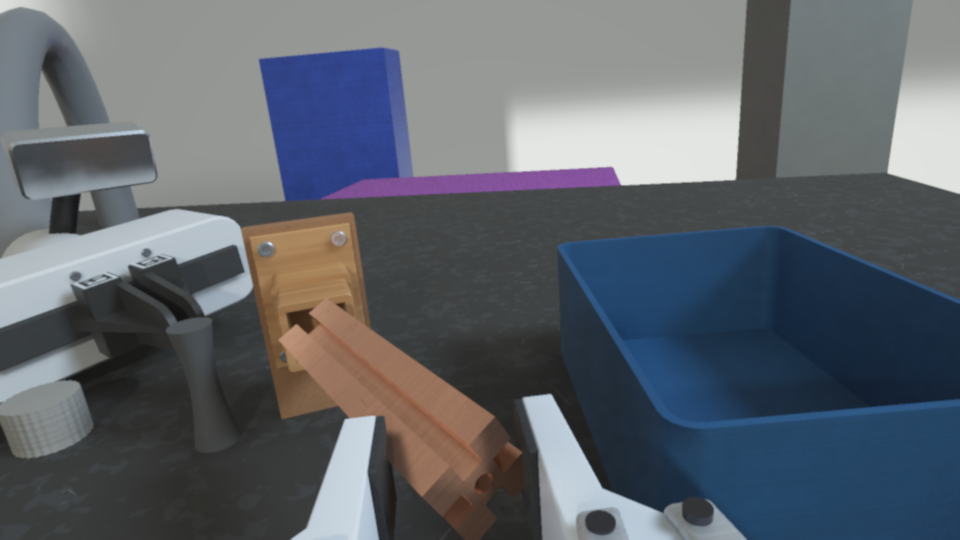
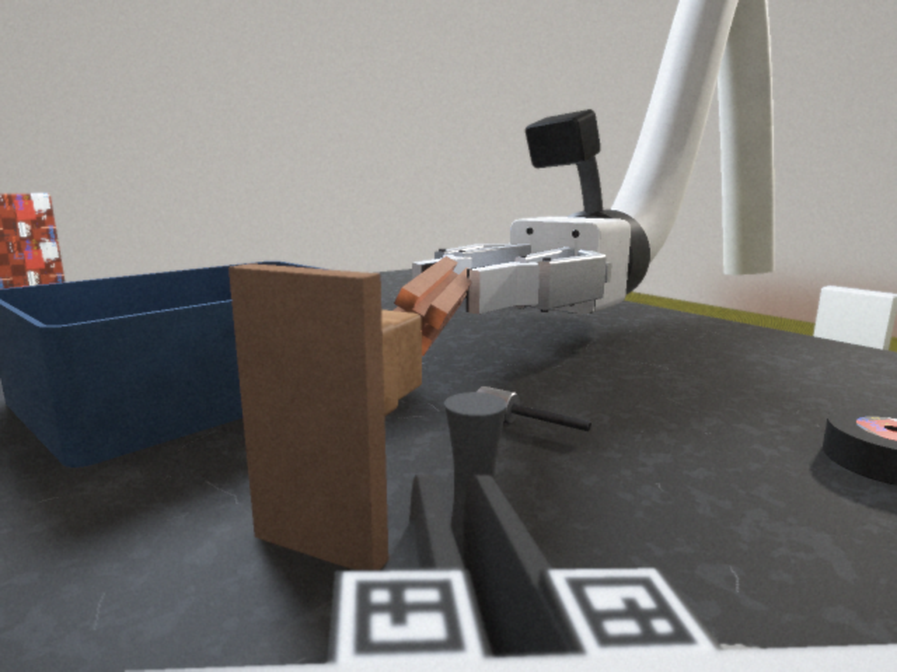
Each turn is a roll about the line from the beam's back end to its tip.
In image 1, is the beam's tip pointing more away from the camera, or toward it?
away
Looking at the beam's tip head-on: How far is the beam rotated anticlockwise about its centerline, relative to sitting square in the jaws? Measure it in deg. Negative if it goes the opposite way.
-29
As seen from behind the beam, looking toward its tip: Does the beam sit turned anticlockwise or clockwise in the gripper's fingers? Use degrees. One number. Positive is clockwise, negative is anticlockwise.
-29
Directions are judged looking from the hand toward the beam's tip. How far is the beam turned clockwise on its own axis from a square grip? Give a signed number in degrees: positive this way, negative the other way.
-29
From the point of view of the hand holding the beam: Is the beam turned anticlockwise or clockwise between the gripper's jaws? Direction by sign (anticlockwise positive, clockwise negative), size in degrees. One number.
29
